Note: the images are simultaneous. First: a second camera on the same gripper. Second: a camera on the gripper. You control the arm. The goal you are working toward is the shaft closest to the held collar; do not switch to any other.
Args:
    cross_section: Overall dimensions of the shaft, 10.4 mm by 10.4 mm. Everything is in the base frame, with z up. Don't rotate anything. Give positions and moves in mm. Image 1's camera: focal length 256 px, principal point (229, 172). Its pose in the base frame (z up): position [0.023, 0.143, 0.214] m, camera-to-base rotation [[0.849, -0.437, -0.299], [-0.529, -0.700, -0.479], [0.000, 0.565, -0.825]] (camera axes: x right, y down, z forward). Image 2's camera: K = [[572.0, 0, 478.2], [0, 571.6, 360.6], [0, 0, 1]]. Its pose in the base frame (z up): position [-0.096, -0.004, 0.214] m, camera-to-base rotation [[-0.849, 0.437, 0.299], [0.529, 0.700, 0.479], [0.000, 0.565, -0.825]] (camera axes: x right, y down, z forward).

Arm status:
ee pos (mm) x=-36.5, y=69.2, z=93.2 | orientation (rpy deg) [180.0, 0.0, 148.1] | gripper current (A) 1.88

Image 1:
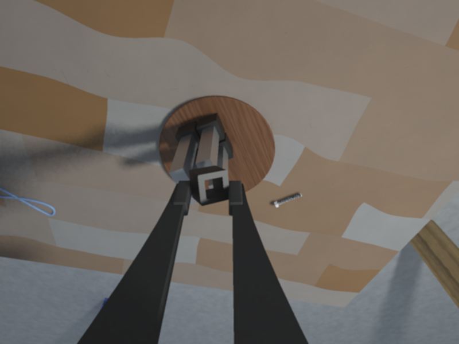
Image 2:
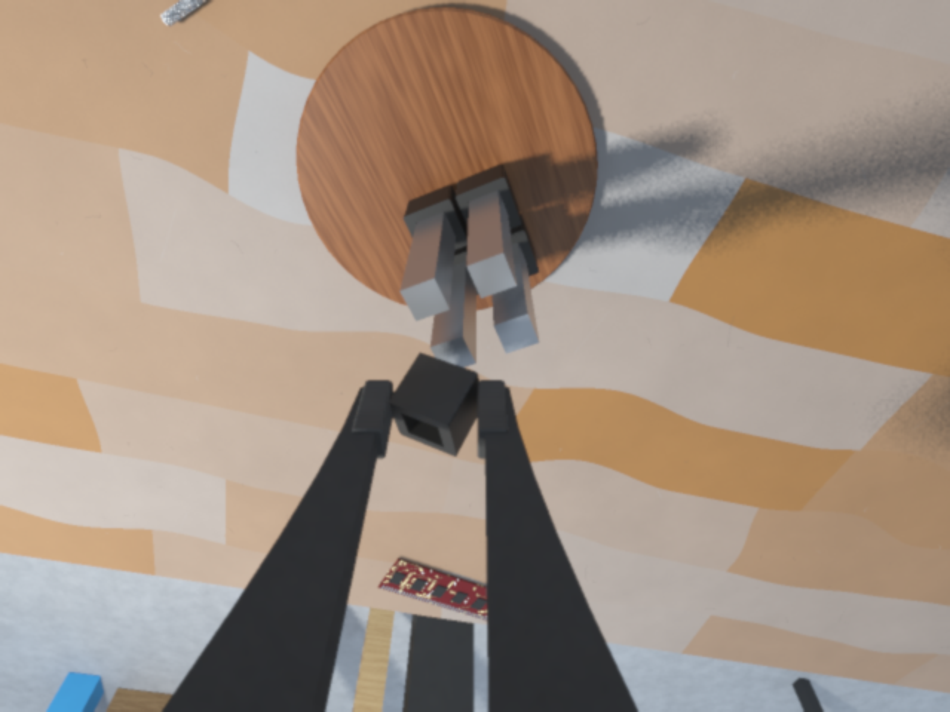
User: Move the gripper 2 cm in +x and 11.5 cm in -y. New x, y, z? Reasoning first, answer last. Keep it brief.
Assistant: Now at x=-36.5, y=69.2, z=93.2
Move by x=20.0, y=-115.0, z=0.0
x: -36.5 + 20.0 = -16.5
y: 69.2 - 115.0 = -45.8
z: 93.2 + 0.0 = 93.2
=> x=-16.5, y=-45.8, z=93.2
